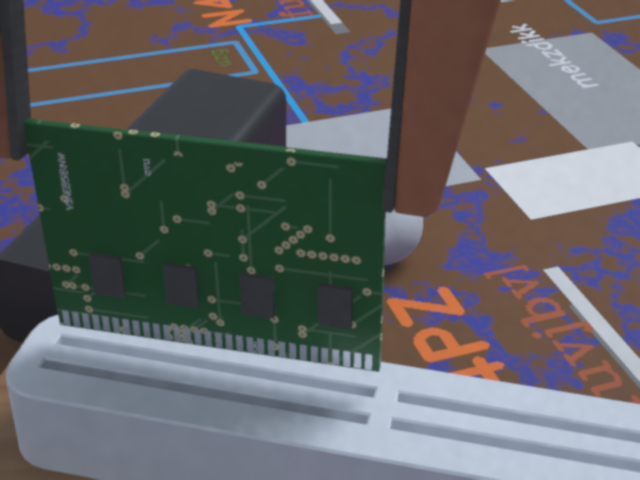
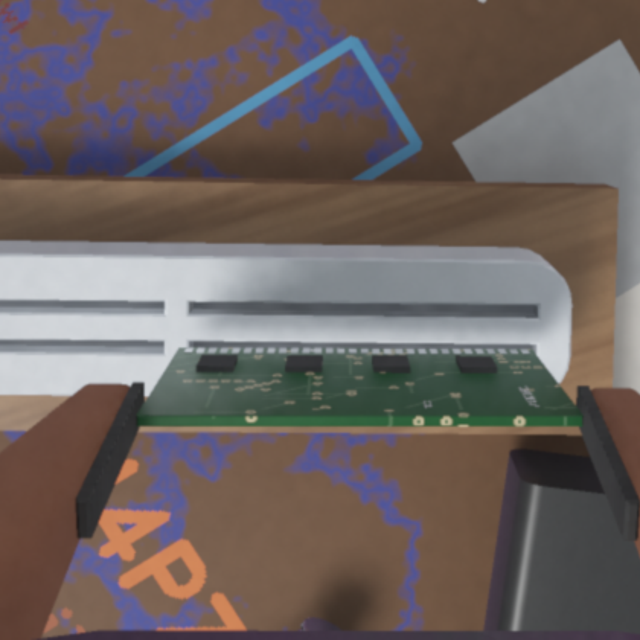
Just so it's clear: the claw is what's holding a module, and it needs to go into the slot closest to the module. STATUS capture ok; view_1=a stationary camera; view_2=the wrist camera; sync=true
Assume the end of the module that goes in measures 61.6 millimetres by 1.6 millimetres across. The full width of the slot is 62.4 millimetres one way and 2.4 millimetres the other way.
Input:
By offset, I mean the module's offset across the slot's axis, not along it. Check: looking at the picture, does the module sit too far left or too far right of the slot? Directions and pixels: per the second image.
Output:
Too far left
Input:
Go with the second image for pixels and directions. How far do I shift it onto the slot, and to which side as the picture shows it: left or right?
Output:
1.1 mm to the right
